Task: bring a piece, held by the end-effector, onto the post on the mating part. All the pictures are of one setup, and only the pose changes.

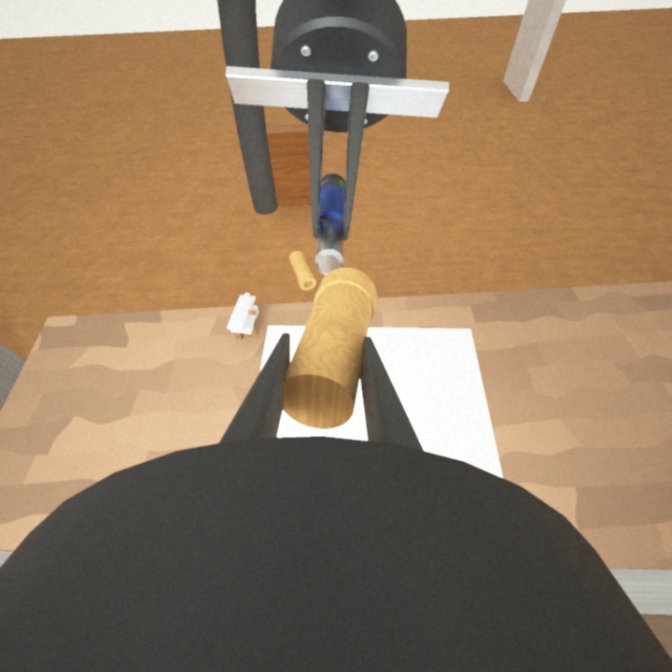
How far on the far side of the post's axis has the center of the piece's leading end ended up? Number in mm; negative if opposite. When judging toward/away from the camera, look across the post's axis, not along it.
6
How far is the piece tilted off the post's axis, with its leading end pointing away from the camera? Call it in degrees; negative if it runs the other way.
1
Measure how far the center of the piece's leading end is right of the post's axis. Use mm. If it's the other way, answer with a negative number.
9
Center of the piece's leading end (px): (347, 293)
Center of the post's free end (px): (329, 264)
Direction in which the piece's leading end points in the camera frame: [0.17, -0.59, 0.79]
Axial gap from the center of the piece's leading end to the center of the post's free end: 18 mm

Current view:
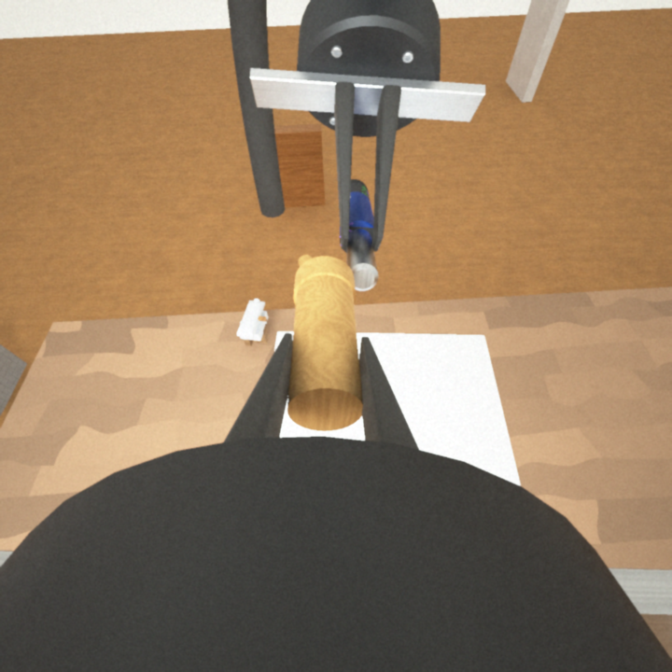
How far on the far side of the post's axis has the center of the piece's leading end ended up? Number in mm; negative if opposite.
-2
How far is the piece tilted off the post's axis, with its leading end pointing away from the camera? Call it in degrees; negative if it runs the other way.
-8
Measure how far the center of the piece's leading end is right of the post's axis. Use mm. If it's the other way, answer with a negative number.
-17
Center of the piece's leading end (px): (324, 281)
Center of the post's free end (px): (363, 279)
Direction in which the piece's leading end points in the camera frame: [-0.03, -0.71, 0.71]
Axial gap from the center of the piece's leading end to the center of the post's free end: 4 mm

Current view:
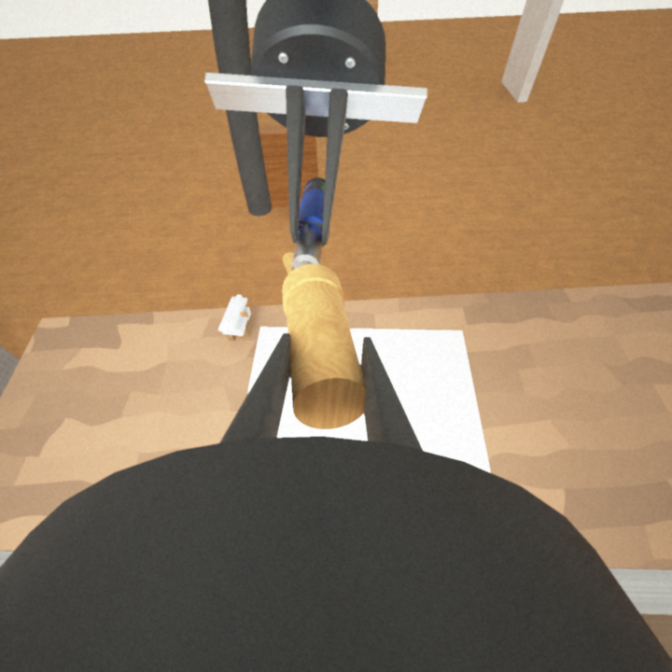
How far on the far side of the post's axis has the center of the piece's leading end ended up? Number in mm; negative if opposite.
0
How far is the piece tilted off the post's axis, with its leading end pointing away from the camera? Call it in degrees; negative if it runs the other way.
0
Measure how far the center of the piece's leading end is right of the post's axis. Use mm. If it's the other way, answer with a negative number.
4
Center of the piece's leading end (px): (311, 289)
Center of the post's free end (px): (305, 269)
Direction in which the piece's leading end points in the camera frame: [-0.14, -0.62, 0.77]
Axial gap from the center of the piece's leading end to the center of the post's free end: 17 mm
